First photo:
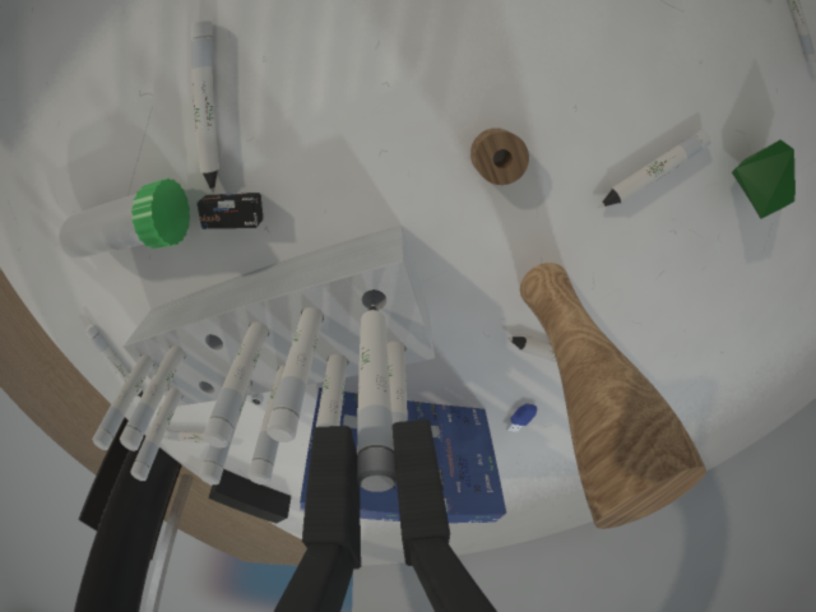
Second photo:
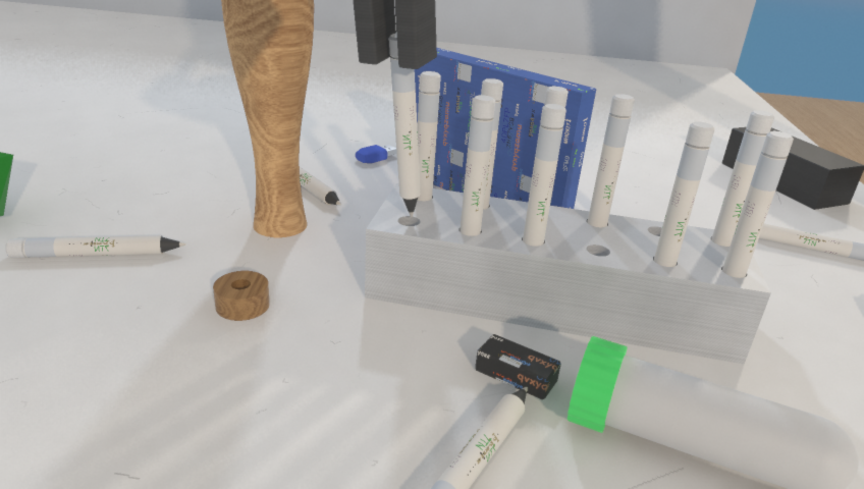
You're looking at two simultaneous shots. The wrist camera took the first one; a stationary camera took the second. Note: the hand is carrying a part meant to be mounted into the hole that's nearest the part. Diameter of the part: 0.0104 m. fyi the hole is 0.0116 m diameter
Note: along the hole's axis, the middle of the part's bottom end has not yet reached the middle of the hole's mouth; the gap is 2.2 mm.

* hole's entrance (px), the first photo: (374, 300)
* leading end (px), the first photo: (372, 305)
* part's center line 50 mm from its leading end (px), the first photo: (374, 379)
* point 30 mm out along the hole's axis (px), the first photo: (370, 344)
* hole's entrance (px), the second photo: (409, 221)
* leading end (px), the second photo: (411, 216)
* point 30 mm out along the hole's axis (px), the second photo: (412, 166)
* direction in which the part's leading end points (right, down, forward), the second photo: [0.04, 0.84, 0.53]
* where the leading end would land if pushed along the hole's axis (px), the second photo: (411, 220)
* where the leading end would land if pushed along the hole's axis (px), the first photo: (373, 302)
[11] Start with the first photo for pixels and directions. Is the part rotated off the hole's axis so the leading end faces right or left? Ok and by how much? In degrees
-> left, 3 degrees
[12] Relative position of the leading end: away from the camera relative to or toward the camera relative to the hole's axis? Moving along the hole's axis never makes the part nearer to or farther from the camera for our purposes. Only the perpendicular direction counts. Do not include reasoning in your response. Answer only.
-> away
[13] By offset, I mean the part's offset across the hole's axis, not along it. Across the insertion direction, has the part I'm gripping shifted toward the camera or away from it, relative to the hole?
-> It has shifted away from the camera.
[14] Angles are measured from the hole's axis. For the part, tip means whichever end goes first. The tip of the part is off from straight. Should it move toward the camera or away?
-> toward
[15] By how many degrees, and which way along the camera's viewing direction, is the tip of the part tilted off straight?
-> 6° away from the camera
